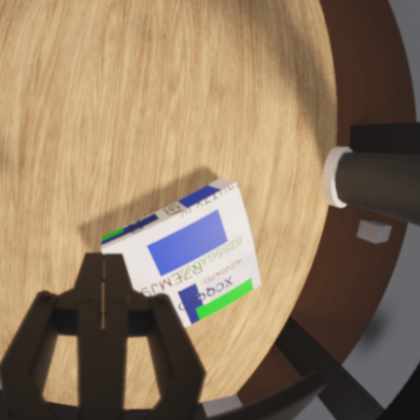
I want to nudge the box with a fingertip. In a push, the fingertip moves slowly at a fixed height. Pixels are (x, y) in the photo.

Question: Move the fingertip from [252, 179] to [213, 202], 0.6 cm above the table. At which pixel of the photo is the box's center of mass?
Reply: [189, 266]

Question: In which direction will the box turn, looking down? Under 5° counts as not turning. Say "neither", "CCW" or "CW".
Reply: CCW
